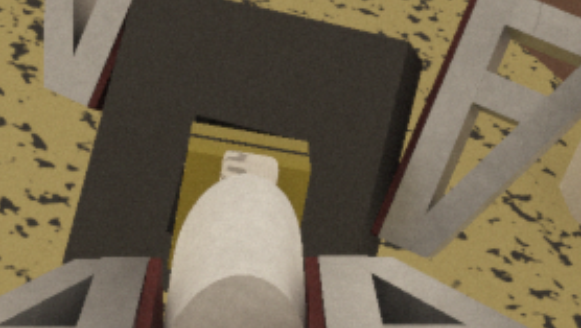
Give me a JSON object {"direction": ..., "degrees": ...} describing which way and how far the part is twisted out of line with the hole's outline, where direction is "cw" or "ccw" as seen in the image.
{"direction": "ccw", "degrees": 3}
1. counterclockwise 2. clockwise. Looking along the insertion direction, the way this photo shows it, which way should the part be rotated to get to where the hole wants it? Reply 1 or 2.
2
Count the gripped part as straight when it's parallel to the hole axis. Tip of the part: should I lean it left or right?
Right.
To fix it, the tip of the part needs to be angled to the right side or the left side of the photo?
It needs to be angled to the right side.
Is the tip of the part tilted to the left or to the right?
The tip is tilted to the left.
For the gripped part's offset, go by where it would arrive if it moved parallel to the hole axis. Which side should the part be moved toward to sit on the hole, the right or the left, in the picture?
left
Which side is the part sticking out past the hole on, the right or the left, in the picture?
right
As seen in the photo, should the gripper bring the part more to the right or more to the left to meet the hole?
It should bring it more to the left.
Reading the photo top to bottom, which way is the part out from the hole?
Toward the bottom
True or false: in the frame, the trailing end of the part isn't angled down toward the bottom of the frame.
False
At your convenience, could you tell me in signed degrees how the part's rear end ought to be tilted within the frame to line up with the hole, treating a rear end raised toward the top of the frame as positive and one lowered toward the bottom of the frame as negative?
+20°
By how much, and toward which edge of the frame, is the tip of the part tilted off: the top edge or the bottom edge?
20° toward the top edge
